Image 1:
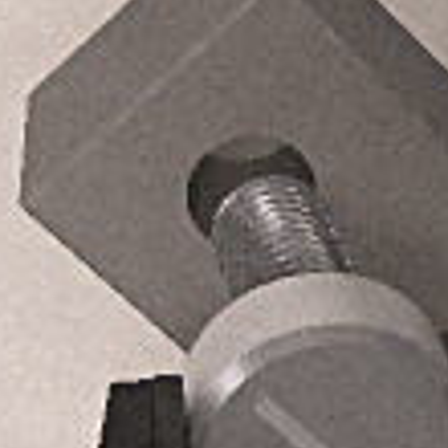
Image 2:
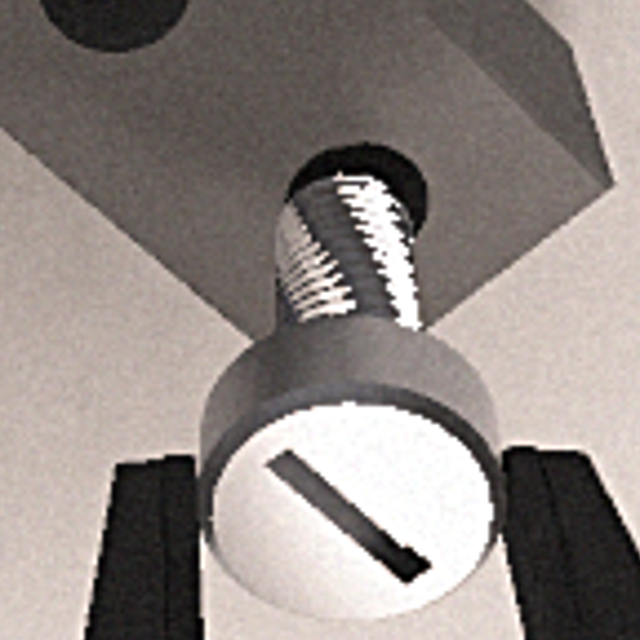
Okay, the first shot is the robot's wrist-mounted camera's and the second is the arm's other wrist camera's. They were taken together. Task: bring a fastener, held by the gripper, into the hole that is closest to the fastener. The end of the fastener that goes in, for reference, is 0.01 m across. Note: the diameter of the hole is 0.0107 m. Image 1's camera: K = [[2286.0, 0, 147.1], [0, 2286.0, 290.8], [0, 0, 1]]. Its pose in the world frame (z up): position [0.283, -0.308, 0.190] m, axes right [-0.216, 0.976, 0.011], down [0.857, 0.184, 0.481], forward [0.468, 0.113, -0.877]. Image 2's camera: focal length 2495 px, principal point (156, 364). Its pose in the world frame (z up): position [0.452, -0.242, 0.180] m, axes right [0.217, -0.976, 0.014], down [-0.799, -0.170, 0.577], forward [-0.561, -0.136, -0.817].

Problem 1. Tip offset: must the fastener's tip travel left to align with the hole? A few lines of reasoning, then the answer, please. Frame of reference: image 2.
Tip at (343, 230), hole at (357, 204)
Gap along the axis ≈ 4.7 mm
Pushed straight in, it lands at (338, 196)
Its miss has a component of 16.9 px left
Scale that way ≈ 13.65 px/mm
Offset = 16.9 / 13.65 = 1.2 mm
Final answer: No
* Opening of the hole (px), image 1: (251, 194)
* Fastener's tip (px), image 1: (271, 228)
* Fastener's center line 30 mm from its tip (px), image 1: (324, 429)
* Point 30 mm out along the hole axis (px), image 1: (273, 385)
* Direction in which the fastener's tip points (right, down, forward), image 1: [-0.07, -0.48, 0.87]
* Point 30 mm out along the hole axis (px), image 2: (394, 449)
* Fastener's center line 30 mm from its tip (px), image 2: (350, 485)
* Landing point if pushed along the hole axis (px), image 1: (268, 202)
